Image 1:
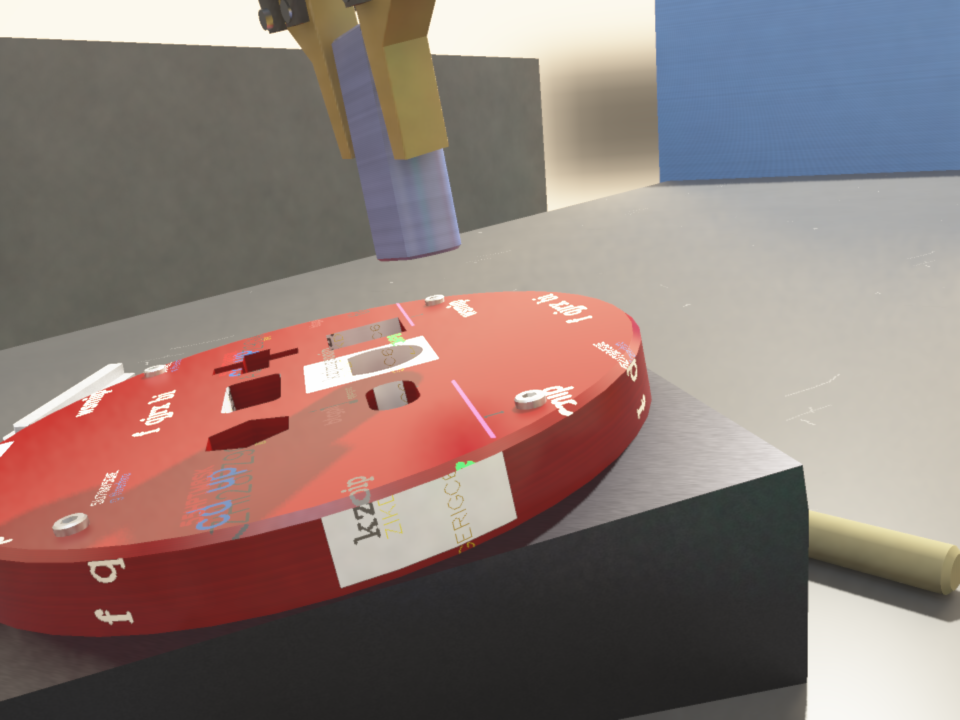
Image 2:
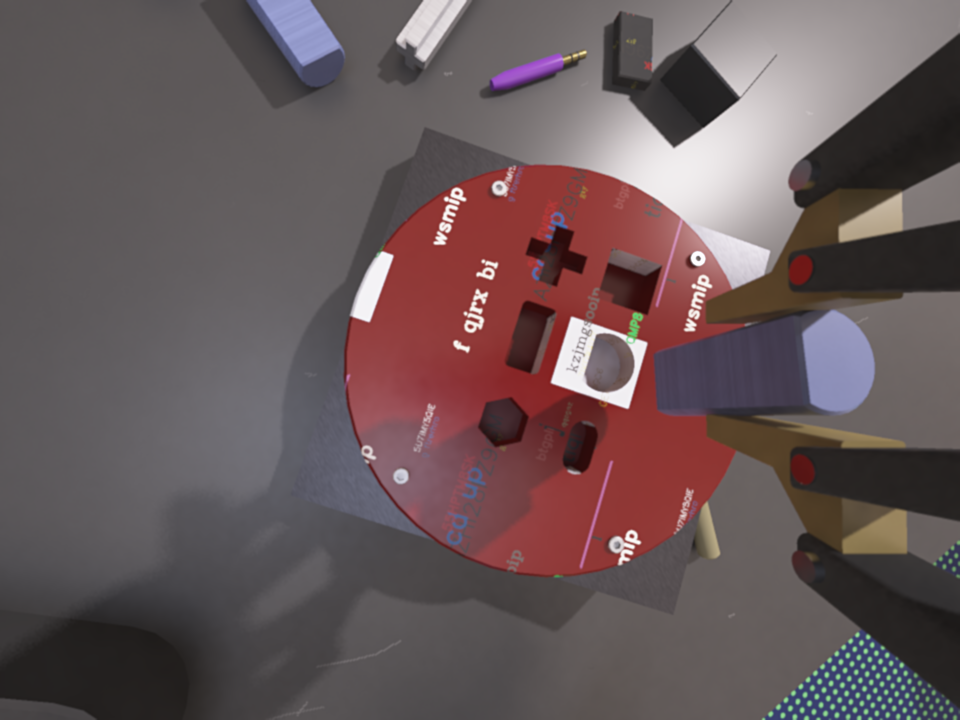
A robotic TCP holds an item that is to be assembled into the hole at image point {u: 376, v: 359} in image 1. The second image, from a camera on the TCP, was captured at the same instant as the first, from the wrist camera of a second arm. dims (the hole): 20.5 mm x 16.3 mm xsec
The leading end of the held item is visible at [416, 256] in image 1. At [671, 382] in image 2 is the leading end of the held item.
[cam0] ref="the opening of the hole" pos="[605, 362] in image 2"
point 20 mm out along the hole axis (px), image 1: [354, 269]
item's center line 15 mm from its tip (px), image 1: [401, 184]
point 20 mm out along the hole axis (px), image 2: [632, 357]
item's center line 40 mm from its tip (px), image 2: [798, 364]
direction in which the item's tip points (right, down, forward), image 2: [-0.13, 0.14, 0.98]
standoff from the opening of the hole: 20 mm
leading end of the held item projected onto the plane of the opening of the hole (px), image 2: [639, 383]
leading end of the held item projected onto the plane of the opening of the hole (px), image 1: [437, 347]
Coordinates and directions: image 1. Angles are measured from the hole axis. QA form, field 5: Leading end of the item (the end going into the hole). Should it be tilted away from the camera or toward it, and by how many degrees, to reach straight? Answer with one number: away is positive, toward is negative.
5°
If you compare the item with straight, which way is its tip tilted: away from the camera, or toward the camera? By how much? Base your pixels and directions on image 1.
Toward the camera, 5 degrees
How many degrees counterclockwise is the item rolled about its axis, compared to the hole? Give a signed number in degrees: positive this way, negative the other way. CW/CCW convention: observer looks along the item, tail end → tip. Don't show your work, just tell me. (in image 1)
18
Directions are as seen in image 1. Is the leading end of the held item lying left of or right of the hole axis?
right
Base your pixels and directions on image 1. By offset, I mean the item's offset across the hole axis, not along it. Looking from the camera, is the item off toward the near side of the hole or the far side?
Near side
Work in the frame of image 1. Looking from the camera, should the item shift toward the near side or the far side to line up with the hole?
Far side
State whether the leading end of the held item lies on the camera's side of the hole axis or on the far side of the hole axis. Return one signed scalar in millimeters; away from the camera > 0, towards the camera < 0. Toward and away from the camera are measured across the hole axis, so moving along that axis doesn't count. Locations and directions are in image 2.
11
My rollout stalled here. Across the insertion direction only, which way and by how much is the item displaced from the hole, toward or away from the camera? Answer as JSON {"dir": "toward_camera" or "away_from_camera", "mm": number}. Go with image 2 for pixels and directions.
{"dir": "away_from_camera", "mm": 11}
